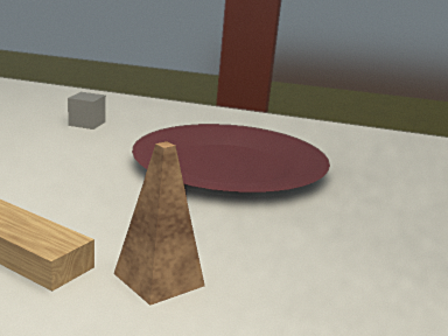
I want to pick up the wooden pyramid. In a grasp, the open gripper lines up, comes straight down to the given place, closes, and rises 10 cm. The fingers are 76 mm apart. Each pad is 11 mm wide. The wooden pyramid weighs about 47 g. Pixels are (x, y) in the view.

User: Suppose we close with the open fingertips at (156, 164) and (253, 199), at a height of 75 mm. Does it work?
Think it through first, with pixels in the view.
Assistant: Way in: clear.
The fingers overlap it by 8 mm from their tips.
They only catch its edge, so the first finger pushes it aside.
Answer: No.
